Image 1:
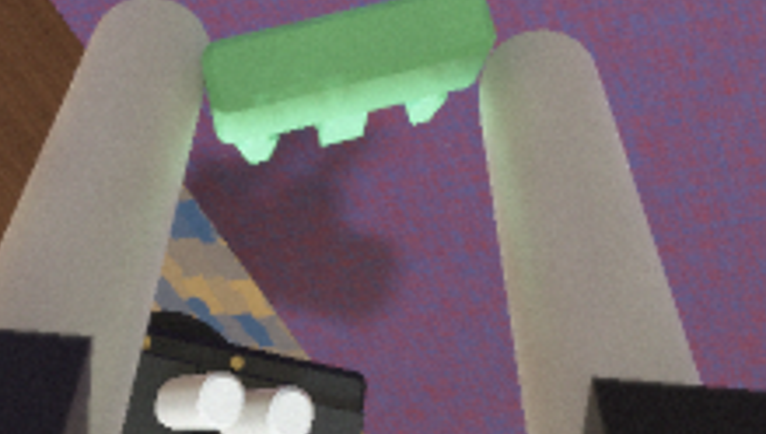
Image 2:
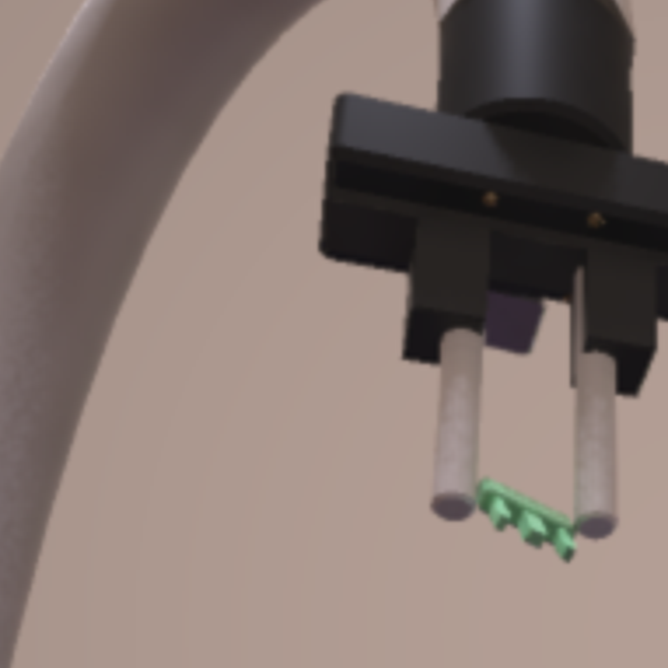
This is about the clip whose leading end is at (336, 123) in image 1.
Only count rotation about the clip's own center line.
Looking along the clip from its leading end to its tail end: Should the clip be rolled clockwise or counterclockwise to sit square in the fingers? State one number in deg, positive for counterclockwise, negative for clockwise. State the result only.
18

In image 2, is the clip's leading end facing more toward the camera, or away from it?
Toward

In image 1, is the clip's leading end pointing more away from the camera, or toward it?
Away

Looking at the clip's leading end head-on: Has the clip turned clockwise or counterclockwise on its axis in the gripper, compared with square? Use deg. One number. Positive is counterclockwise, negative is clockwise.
-18
